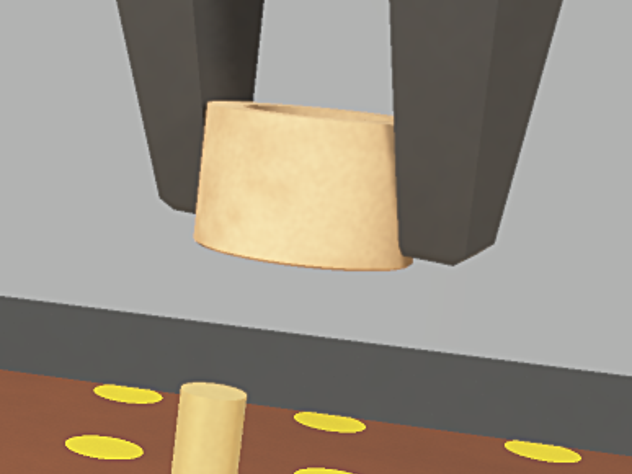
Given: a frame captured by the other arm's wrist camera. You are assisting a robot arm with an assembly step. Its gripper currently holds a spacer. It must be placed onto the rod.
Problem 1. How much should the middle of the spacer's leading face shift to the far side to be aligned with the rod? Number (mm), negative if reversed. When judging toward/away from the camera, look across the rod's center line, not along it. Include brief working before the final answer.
Bottom at [301, 251], rod at [213, 391]
Gap along the axis ≈ 15.2 mm
Pushed straight on, it lands at [284, 391]
Its miss has a component of 9.5 px to the far side
Scale that way ≈ 2.26 px/mm
Offset = 9.5 / 2.26 = 4.2 mm
Final answer: -4.2
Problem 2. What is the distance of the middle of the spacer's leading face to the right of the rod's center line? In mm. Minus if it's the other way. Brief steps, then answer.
Bottom at [301, 251], rod at [213, 391]
Gap along the axis ≈ 15.2 mm
Pushed straight on, it lands at [284, 391]
Its miss has a component of 69.7 px right
Scale that way ≈ 9.68 px/mm
Offset = 69.7 / 9.68 = 7.2 mm
Final answer: 7.2
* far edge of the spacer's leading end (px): [300, 236]
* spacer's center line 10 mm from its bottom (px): [312, 156]
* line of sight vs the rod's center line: 76°
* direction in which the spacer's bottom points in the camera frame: [-0.08, 0.98, 0.16]
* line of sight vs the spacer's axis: 82°
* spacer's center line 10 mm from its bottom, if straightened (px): [313, 156]
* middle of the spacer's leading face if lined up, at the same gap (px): [230, 249]
